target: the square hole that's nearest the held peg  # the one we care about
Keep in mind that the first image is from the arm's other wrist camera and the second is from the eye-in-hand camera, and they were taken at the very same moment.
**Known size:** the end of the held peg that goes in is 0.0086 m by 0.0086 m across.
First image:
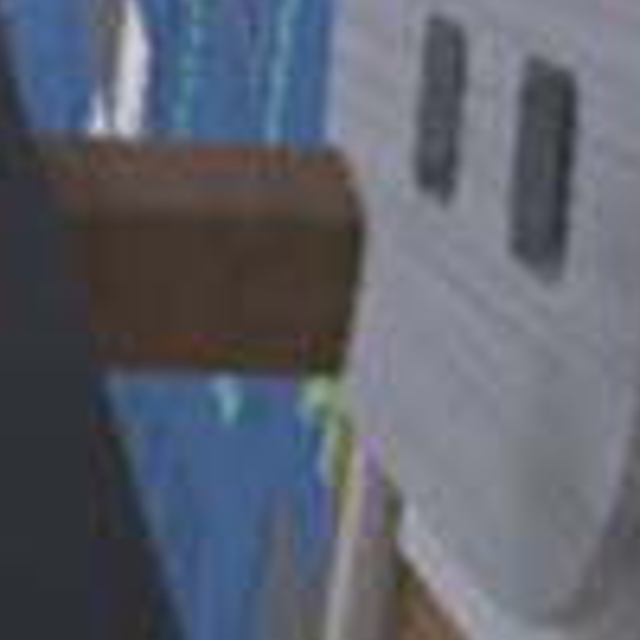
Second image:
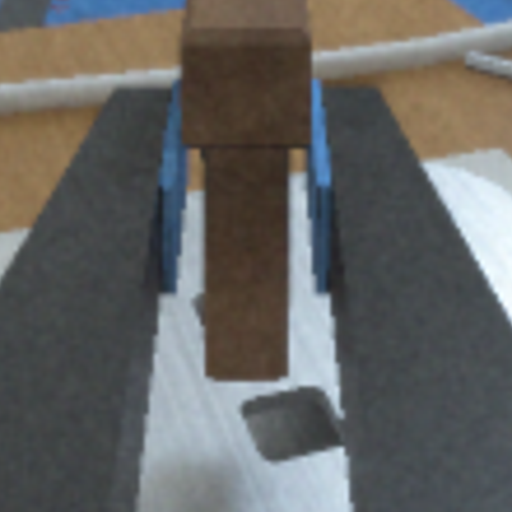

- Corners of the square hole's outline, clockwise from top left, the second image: [235, 401], [320, 382], [354, 444], [264, 466]
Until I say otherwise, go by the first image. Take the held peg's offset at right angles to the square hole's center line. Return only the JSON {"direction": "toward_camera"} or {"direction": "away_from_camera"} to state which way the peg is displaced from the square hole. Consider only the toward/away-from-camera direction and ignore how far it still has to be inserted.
{"direction": "away_from_camera"}
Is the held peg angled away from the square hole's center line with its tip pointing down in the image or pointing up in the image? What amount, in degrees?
0 deg
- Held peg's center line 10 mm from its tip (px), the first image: [125, 253]
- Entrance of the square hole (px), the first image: [542, 169]
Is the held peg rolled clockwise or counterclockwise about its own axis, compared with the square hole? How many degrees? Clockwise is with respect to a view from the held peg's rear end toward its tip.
Clockwise, 18 deg
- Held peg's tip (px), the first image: [342, 262]
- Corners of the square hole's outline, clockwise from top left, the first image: [522, 50], [582, 76], [562, 297], [504, 255]
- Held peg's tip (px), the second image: [246, 353]
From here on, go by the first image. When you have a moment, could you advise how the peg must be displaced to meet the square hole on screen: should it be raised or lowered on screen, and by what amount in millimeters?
Raised, 4.5 mm
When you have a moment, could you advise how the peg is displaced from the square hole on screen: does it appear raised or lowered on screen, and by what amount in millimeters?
Lowered, 4.5 mm
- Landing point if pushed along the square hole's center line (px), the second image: [246, 424]
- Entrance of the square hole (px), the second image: [293, 422]
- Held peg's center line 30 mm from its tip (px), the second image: [246, 88]
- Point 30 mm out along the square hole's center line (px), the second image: [296, 167]
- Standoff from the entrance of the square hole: 8.7 mm
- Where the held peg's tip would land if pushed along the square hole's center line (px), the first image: [525, 267]
